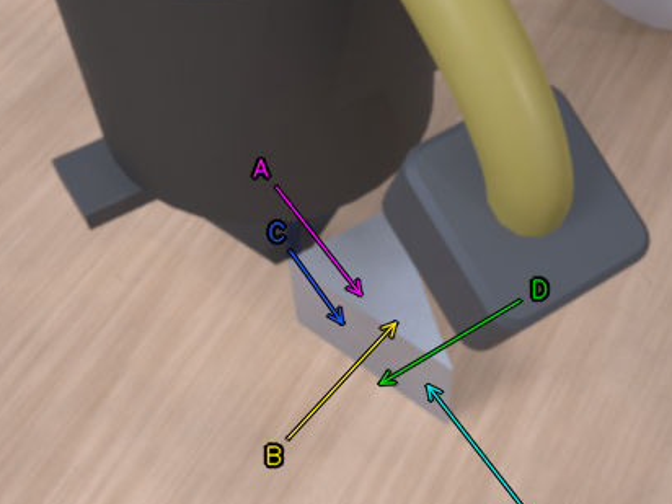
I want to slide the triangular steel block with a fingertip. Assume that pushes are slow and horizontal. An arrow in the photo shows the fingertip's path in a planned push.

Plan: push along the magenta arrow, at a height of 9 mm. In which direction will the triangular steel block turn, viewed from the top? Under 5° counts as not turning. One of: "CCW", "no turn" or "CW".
no turn
